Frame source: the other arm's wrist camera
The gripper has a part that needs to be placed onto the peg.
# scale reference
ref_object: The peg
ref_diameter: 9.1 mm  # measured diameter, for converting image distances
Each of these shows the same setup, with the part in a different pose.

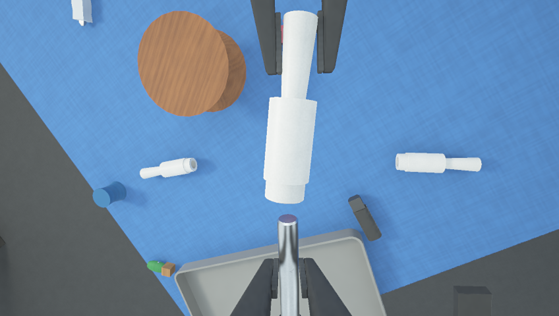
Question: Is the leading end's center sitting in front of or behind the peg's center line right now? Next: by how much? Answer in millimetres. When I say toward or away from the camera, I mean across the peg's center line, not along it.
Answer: 1.4 mm behind
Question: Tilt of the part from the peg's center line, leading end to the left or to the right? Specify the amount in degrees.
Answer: 6.7° left
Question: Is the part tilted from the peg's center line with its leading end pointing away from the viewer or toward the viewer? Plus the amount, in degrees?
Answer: 7.6° toward
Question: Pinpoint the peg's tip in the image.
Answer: (287, 218)
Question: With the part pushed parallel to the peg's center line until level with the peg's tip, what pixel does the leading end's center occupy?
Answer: (284, 216)

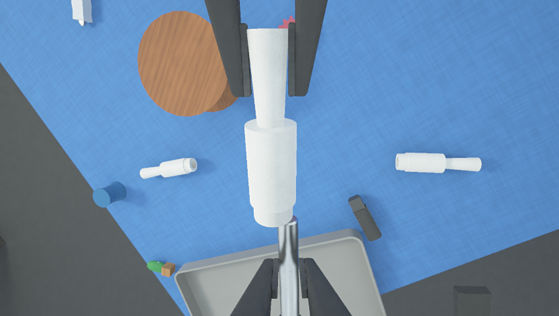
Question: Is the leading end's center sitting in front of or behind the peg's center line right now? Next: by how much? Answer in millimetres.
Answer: 0.9 mm behind
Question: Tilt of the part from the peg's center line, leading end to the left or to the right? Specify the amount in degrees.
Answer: 0.8° left
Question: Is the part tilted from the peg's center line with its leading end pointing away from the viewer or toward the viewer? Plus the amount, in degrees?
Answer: 8.7° away
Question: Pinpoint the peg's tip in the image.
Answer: (287, 218)
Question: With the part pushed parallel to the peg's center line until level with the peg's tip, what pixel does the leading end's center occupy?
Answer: (273, 217)

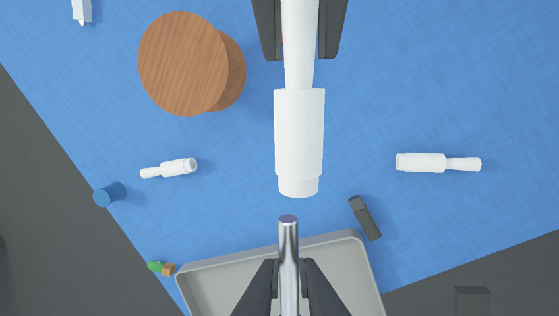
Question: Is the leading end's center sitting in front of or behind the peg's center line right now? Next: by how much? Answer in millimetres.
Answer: 1.5 mm behind
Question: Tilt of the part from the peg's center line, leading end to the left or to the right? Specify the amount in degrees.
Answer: 1.0° left
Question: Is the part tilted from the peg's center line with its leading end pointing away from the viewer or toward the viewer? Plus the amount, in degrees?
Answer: 1.6° away
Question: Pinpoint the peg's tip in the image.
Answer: (287, 218)
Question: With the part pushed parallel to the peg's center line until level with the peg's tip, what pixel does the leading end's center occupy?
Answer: (298, 216)

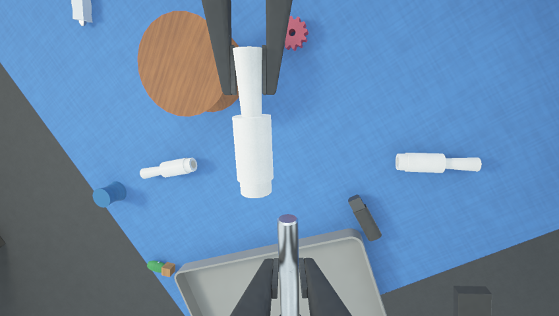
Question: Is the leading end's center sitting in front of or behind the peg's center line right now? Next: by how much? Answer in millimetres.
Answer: 29.8 mm behind
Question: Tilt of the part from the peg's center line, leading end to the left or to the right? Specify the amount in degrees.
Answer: 0.0°
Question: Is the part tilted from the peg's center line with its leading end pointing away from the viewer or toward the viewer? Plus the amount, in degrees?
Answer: 0.0°
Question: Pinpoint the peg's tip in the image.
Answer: (287, 218)
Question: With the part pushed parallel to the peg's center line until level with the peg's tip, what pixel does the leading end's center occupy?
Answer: (256, 192)

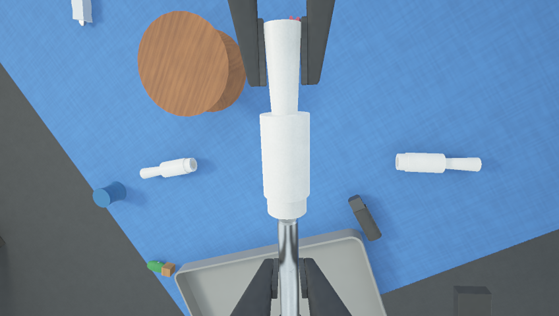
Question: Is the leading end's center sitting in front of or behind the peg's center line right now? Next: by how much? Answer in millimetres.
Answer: 0.0 mm
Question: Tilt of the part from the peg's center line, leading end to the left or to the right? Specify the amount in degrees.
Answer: 0.0°
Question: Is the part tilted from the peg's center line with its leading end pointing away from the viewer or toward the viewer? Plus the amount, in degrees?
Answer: 0.0°
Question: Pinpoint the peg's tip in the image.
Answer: (287, 218)
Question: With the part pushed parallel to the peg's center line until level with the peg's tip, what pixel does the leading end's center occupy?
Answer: (287, 218)

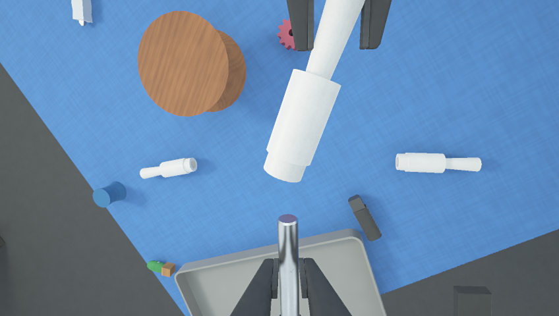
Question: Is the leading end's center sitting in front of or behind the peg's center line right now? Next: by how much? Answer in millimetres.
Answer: 3.2 mm behind
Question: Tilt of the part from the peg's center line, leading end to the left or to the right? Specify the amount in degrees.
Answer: 20.6° left
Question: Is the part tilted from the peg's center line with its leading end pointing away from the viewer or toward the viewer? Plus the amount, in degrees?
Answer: 0.0°
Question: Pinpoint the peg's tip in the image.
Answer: (287, 218)
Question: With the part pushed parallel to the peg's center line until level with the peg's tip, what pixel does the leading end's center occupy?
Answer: (283, 214)

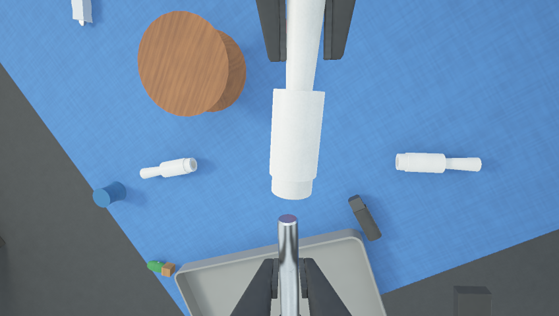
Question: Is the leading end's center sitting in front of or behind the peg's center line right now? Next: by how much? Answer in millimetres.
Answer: 0.0 mm
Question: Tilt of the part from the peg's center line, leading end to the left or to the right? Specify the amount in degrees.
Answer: 5.1° left
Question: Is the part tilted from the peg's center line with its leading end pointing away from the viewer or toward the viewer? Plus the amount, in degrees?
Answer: 0.3° away
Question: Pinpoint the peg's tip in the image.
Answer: (287, 218)
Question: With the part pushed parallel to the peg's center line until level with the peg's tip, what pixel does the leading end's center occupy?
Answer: (292, 218)

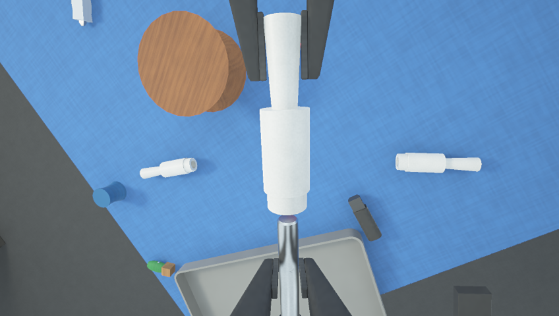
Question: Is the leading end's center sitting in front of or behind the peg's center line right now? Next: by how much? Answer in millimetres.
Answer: 0.0 mm
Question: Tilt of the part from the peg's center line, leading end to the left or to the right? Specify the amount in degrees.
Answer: 0.0°
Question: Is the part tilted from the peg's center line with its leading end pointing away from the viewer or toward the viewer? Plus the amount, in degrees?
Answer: 0.0°
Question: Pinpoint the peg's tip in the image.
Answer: (287, 218)
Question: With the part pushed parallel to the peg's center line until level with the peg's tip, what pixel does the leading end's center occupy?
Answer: (287, 218)
